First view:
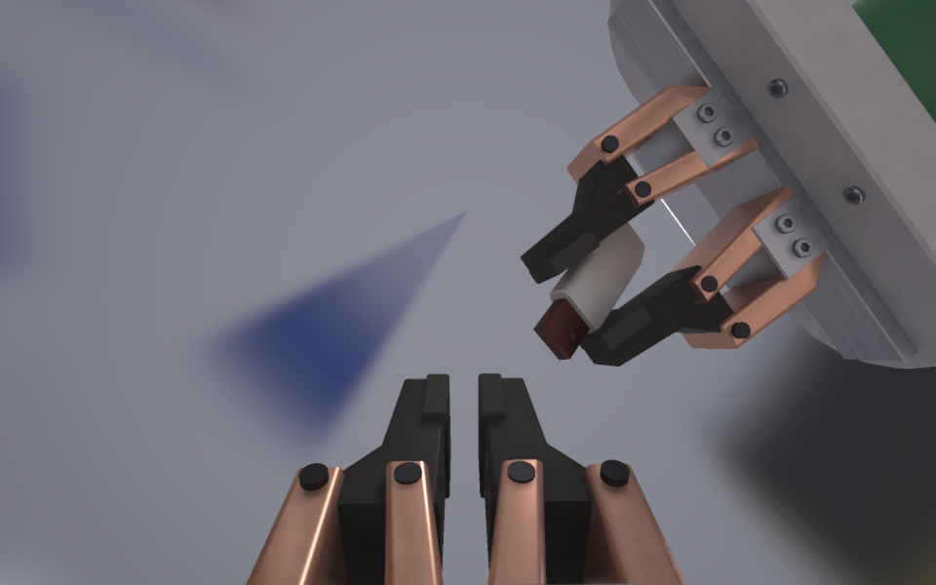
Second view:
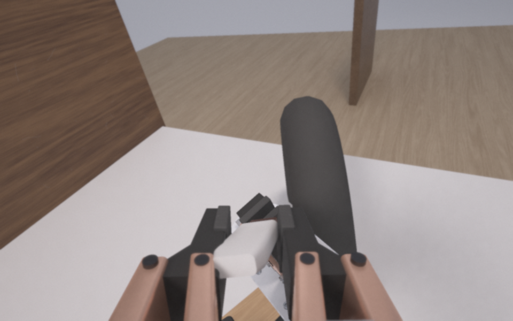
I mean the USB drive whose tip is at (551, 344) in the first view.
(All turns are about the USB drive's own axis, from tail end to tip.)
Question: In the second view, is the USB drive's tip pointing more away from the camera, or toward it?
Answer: Away
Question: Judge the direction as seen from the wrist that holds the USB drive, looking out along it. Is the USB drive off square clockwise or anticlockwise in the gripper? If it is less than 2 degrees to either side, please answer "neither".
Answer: Anticlockwise
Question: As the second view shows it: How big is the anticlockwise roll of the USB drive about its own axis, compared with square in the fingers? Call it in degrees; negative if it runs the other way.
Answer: 10
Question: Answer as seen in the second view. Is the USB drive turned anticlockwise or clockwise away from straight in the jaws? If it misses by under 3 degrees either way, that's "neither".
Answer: Anticlockwise
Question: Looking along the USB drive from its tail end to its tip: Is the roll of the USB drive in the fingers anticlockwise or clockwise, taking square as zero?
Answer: Anticlockwise
